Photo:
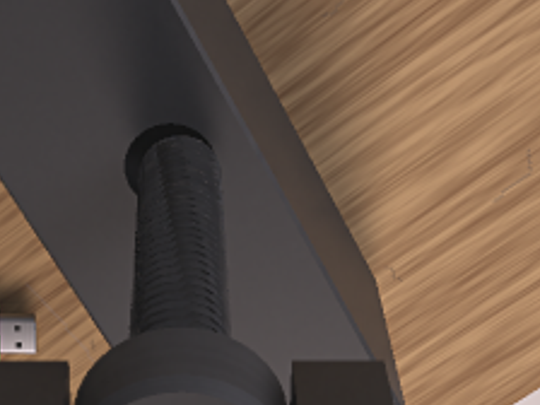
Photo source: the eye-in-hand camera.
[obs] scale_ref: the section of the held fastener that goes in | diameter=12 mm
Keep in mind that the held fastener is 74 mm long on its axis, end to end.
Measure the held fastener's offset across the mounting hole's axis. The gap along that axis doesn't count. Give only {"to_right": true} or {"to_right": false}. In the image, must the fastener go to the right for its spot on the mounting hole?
{"to_right": false}
